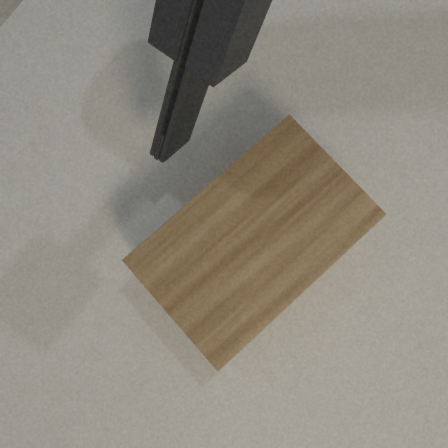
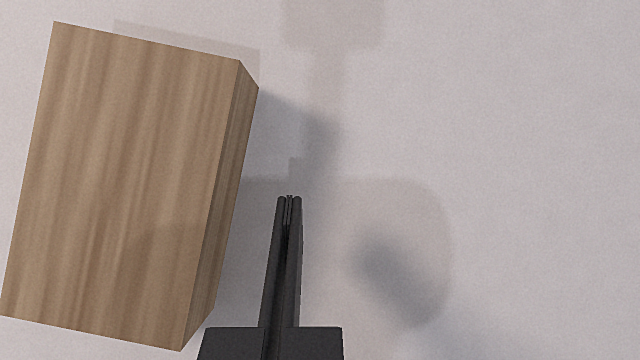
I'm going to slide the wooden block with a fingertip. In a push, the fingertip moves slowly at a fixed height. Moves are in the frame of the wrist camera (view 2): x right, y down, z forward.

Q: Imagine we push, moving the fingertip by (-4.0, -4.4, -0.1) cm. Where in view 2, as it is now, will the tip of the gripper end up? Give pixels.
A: (179, 100)

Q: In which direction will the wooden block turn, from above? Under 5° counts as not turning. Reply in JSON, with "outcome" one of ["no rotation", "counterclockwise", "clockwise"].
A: {"outcome": "counterclockwise"}

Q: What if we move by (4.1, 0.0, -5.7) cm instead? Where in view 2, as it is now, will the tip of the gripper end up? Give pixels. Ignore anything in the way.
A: (463, 250)

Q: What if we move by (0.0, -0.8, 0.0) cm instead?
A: (291, 199)
